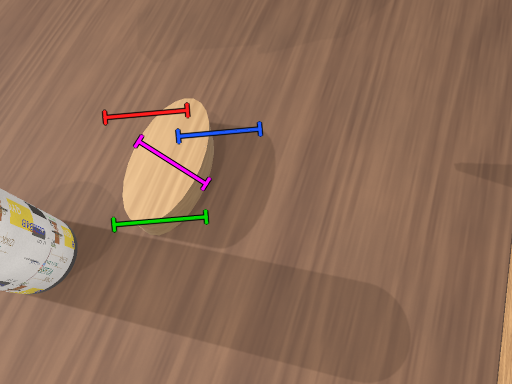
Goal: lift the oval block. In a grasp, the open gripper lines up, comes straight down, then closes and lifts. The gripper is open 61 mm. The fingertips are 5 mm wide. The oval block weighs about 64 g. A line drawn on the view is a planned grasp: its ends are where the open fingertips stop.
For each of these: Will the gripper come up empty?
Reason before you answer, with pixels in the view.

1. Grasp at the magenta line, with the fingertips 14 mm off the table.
Open fingertips: (138, 141) and (206, 183)
Way in: clear.
The fingers overlap it by 16 mm from their tips.
Width at the pads: 49 mm
Once gripped, the pads press on it about 10° from head-on.
Weight: about 64 g
Center of mass: (172, 166), 3 mm horizontally from the middle of where it's gripped
The pads can hold that.
Answer: No
